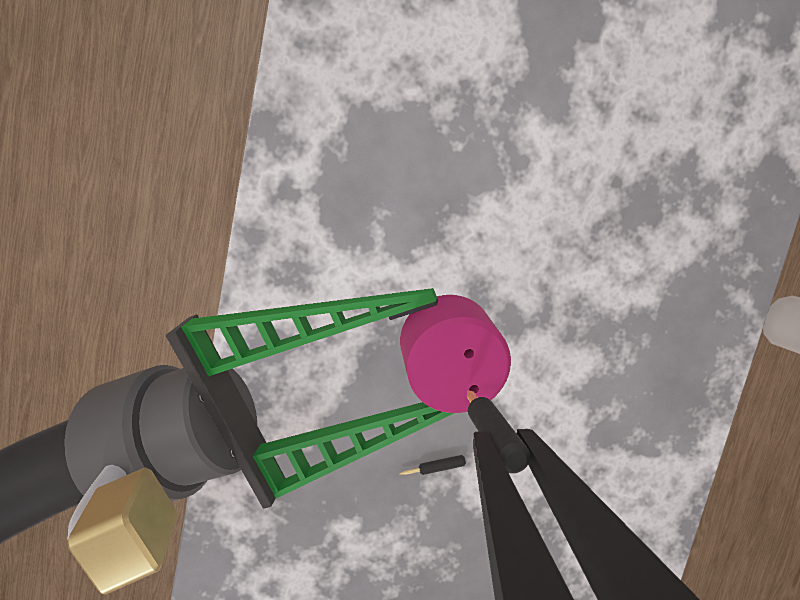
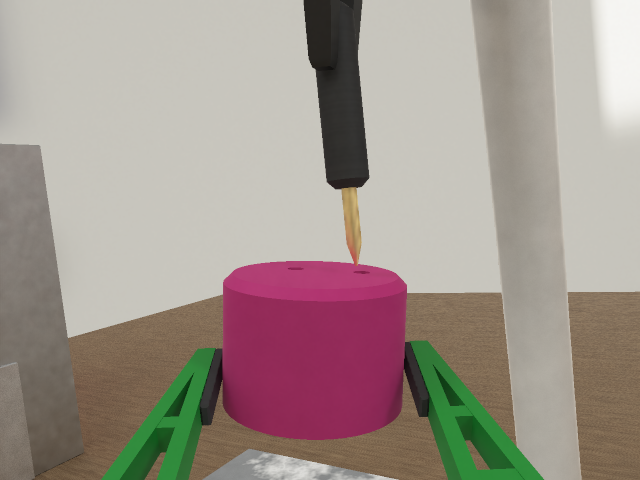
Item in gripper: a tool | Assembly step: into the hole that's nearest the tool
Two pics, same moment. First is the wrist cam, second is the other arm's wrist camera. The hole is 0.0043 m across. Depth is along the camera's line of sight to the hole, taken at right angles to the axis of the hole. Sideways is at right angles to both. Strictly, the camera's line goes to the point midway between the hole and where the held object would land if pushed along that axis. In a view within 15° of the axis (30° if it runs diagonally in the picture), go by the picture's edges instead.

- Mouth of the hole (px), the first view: (473, 389)
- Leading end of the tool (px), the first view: (467, 390)
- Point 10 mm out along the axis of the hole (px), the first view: (479, 400)
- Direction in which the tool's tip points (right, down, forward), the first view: [-0.11, -0.18, 0.98]
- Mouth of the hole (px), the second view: (361, 272)
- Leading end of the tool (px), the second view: (356, 266)
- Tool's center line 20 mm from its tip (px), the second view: (348, 185)
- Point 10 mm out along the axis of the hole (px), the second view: (362, 232)
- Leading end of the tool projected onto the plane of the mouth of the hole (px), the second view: (356, 273)
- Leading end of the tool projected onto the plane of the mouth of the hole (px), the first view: (466, 388)

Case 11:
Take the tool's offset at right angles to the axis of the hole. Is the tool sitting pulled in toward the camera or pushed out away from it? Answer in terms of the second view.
Pulled in toward the camera, 2.8 mm.

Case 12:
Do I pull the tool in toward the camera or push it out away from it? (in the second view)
Push it out away from the camera, 2.8 mm.

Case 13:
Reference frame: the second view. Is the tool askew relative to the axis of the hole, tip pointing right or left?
Right

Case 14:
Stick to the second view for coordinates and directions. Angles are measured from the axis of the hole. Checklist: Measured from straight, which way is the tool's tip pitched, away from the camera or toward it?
The tip is pitched 3° toward the camera.

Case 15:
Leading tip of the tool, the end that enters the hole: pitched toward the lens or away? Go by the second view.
Toward the lens

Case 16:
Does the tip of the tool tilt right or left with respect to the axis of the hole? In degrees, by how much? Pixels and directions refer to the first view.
4° left

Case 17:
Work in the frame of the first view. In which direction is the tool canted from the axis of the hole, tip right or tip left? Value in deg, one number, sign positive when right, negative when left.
-4

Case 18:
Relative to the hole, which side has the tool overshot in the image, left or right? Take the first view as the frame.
Left
